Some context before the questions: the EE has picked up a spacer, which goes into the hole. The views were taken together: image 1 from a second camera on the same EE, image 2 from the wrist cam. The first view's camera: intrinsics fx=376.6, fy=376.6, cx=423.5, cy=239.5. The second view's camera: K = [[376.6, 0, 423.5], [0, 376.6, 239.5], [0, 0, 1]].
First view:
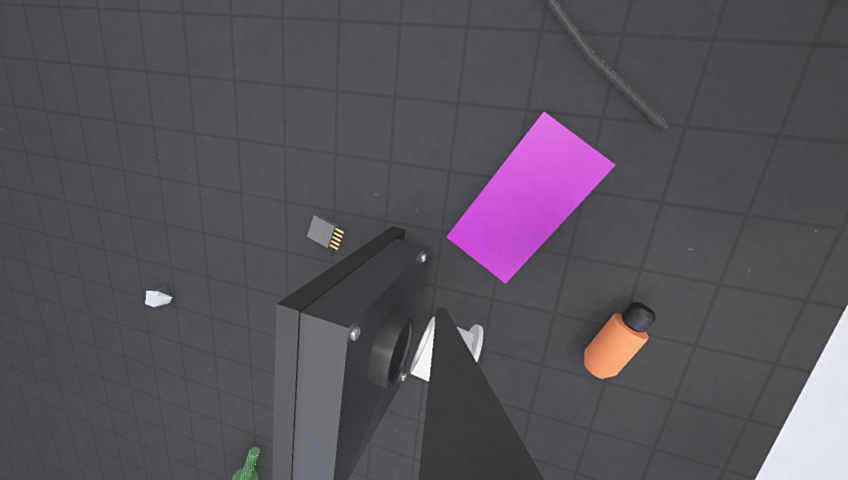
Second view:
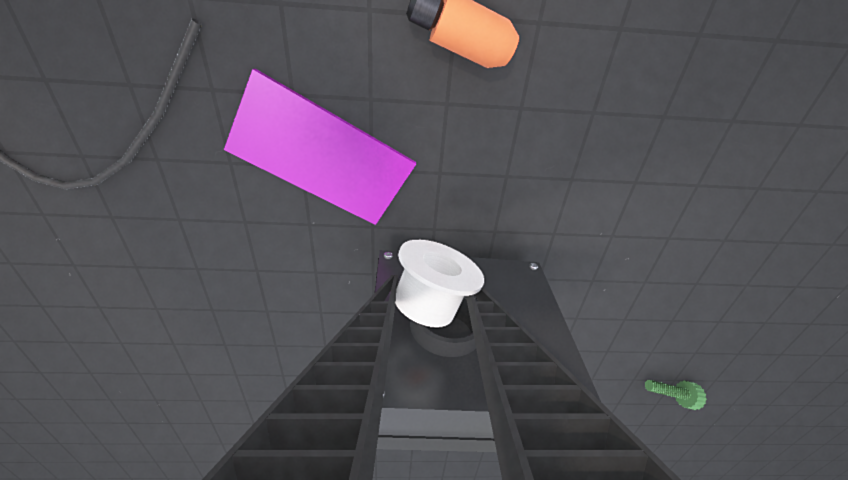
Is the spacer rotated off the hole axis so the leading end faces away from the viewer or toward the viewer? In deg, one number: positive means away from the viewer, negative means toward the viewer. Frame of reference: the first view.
-16
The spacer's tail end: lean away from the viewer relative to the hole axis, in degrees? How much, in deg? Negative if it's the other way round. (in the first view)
+16
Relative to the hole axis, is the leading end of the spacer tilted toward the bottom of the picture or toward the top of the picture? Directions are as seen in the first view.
up
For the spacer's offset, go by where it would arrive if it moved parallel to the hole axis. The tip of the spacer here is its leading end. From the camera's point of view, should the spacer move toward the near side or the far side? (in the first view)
Toward the far side.
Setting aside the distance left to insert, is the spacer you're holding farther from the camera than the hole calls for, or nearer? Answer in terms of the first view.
Nearer
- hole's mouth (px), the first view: [401, 352]
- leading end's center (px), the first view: [422, 344]
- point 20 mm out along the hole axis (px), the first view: [437, 364]
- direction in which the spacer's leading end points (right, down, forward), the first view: [-0.91, -0.41, 0.00]
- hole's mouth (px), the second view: [449, 312]
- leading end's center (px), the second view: [424, 304]
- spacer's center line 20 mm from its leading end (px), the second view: [440, 268]
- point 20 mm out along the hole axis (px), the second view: [456, 282]
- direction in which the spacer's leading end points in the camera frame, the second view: [-0.35, 0.85, 0.40]
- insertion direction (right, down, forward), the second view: [-0.12, 0.81, 0.57]
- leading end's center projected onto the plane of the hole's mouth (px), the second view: [421, 322]
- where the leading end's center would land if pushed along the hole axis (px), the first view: [399, 336]
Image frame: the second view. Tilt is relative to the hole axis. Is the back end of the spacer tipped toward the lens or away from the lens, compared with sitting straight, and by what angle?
Away from the lens, 12°
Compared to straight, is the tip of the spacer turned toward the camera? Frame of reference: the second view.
Yes
